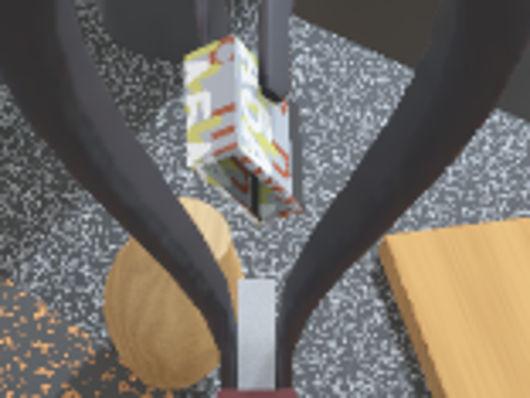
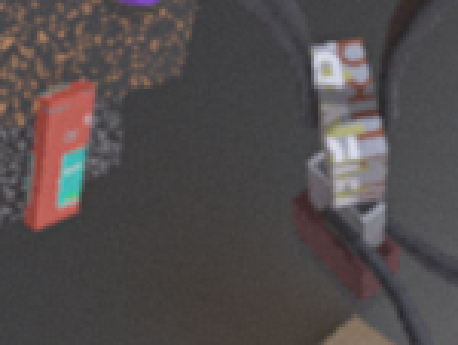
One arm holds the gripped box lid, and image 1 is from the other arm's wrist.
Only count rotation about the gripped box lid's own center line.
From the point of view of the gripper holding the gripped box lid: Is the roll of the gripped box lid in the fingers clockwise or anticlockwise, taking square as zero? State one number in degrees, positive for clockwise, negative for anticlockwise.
-11
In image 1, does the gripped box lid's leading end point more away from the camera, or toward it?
Toward
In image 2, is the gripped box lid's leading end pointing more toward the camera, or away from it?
Away
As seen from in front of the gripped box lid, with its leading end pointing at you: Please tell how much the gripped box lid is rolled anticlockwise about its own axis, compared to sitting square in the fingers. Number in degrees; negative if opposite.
-11
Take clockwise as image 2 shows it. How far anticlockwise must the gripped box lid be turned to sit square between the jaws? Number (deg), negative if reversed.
-11
